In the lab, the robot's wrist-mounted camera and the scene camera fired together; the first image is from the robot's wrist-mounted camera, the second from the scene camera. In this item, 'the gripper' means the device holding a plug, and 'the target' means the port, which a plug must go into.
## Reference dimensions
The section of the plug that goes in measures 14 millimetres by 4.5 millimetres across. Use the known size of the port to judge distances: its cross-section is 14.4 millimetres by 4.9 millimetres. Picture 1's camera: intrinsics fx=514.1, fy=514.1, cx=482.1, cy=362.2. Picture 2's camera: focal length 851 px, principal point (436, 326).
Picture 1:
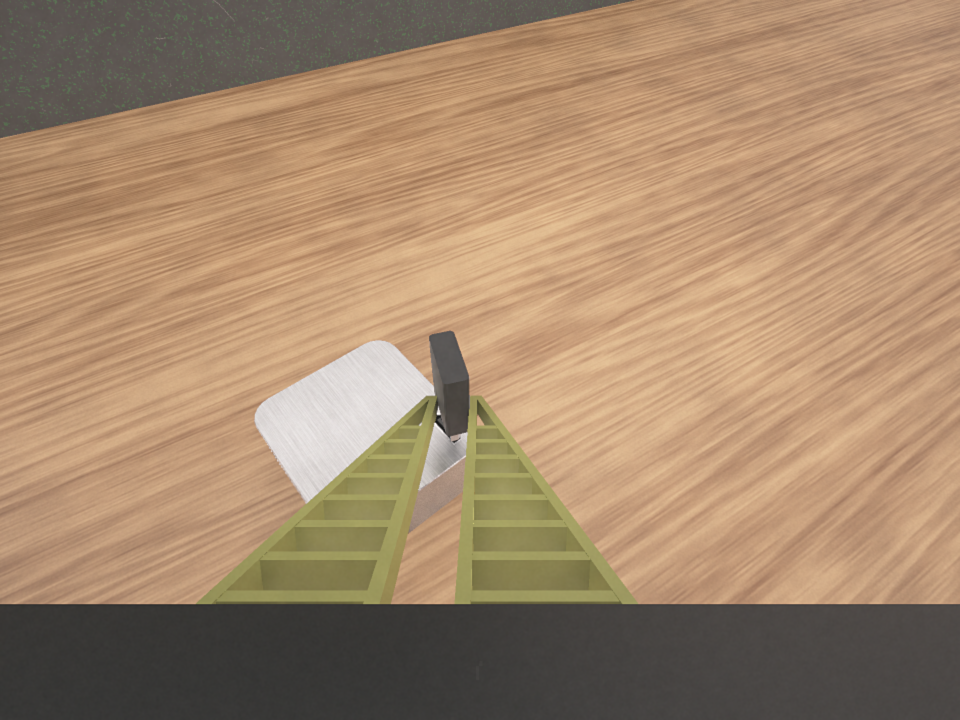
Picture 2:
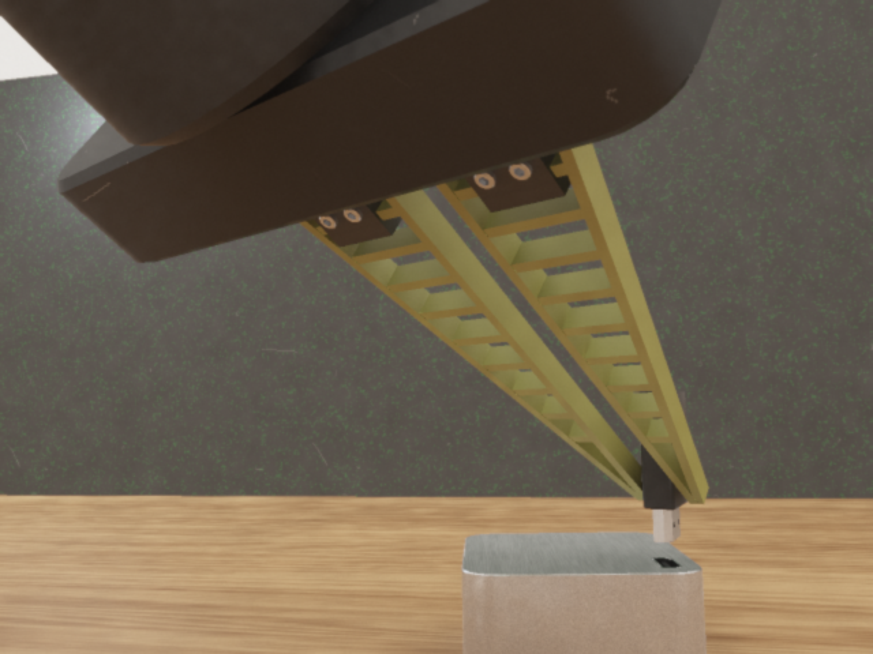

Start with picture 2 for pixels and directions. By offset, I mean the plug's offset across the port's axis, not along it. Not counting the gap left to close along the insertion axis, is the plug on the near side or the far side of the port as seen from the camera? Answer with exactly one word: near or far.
near
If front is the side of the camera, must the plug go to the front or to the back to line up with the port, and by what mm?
To the back, 4 mm.
